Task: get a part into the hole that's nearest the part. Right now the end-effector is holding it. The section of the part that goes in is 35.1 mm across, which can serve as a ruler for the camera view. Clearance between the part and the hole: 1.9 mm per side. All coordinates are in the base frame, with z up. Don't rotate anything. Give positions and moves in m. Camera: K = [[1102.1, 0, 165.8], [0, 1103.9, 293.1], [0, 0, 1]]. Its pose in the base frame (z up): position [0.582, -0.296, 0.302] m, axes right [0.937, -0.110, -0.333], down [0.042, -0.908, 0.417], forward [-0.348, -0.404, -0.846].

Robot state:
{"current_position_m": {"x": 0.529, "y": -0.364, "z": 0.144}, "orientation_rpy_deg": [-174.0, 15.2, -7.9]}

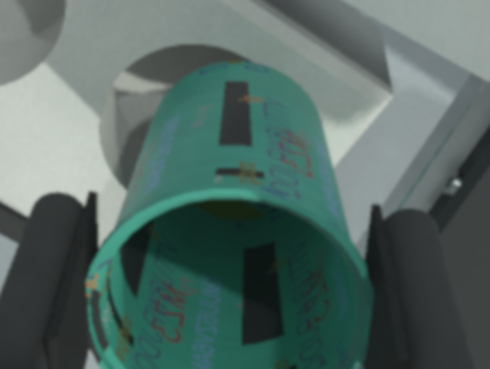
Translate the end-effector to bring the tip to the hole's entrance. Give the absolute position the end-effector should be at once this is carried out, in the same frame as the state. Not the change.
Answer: {"x": 0.521, "y": -0.362, "z": 0.145}
